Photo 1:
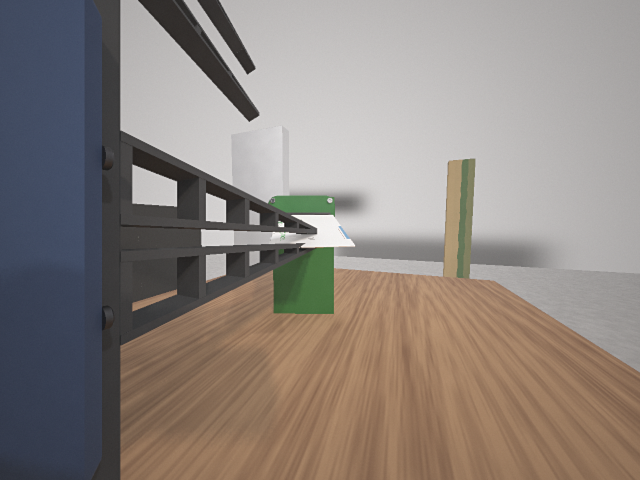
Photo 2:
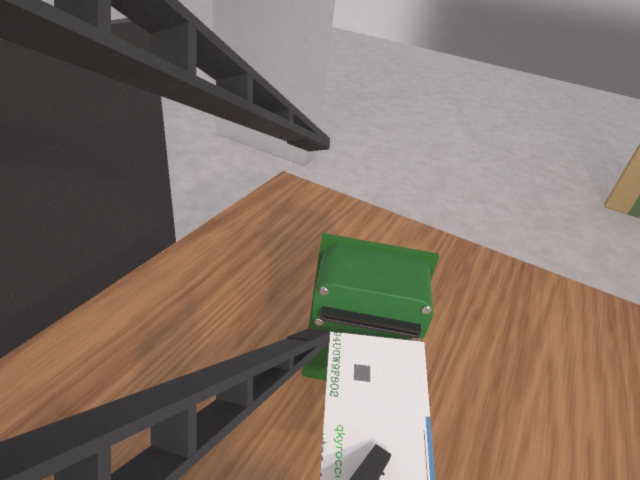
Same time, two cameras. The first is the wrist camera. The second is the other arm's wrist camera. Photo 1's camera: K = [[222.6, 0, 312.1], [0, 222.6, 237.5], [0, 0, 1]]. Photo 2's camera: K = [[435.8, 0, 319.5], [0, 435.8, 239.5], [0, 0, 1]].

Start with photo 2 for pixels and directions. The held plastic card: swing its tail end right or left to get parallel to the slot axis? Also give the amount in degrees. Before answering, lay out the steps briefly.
Tip at (377, 337)
50 mm back along its center line: (377, 428)
If it were straight, that would be at (373, 416)
The difference has a component of 5.4 px right
At about 2.07 px/mm, that's 5.4 / 2.07 = 2.6 mm
Its tail end leans asin(2.6 / 50) = 3° that way, so its tip points left
So: 3 degrees left
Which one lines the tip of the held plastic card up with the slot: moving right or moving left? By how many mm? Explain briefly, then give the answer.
Tip at (377, 337), slot at (369, 325)
Gap along the axis ≈ 7.5 mm
Pushed straight in, it lands at (377, 327)
Its miss has a component of 7.8 px right
Scale that way ≈ 1.72 px/mm
Offset = 7.8 / 1.72 = 4.5 mm
So: 4.5 mm left
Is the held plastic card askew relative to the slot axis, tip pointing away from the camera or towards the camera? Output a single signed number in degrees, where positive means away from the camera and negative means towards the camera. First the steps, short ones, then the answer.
If it were straight, the held plastic card would be seen about 48° from end-on
It's seen about 63° from end-on
Its tail end leans 63 - 48 = 15° away from the camera, so its tip points towards the camera
So: -15
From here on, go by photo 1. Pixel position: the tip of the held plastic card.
(305, 215)
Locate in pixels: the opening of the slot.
(301, 215)
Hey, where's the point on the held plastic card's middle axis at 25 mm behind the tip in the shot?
(306, 221)
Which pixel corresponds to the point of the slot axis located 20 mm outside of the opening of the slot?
(299, 215)
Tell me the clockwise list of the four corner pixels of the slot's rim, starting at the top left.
(274, 214), (328, 214), (328, 216), (274, 216)
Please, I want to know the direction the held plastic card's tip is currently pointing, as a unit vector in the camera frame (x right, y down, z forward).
[-0.08, -0.32, 0.94]
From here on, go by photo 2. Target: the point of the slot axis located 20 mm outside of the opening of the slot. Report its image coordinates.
(368, 352)
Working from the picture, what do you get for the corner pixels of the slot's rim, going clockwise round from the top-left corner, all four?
(323, 315), (417, 333), (416, 335), (323, 318)
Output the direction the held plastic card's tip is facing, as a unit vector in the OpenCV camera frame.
[0.08, -0.77, 0.63]
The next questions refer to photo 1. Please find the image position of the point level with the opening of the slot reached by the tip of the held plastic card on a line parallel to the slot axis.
(305, 215)
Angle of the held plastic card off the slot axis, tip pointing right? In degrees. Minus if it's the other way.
-5
